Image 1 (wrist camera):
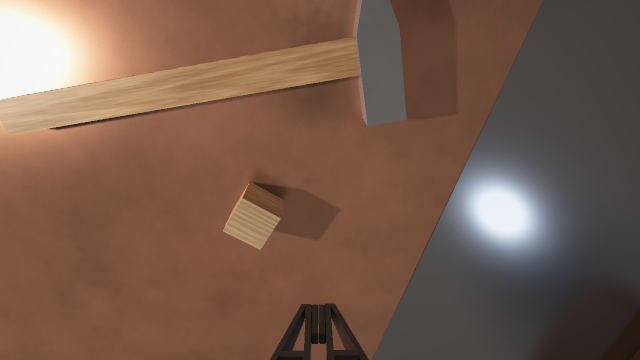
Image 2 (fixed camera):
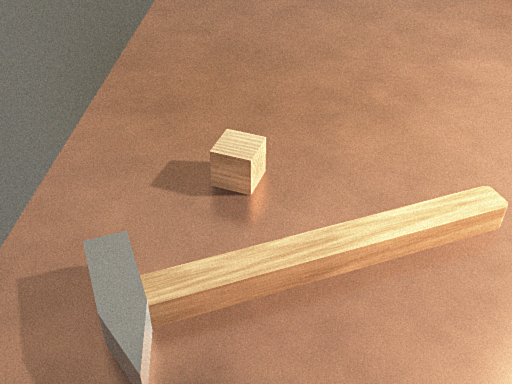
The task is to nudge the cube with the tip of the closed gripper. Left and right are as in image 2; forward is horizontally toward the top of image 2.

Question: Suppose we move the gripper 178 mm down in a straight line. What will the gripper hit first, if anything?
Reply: The table
